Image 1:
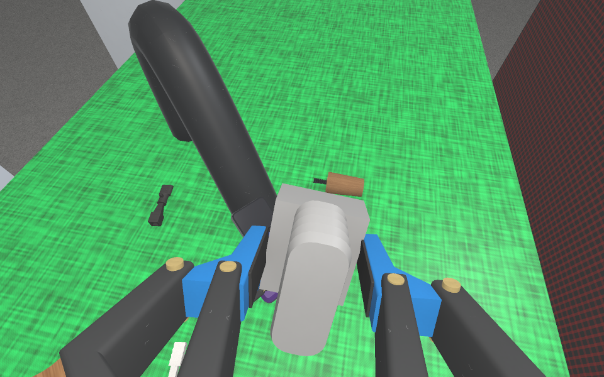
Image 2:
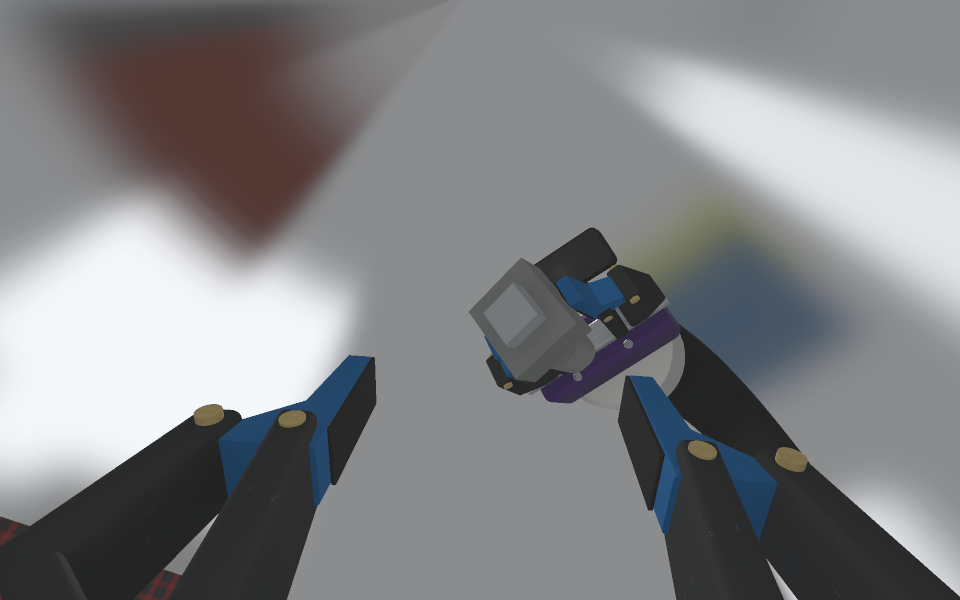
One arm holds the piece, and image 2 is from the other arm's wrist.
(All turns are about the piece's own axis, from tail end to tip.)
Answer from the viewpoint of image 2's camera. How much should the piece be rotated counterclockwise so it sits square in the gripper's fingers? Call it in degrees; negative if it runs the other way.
-9
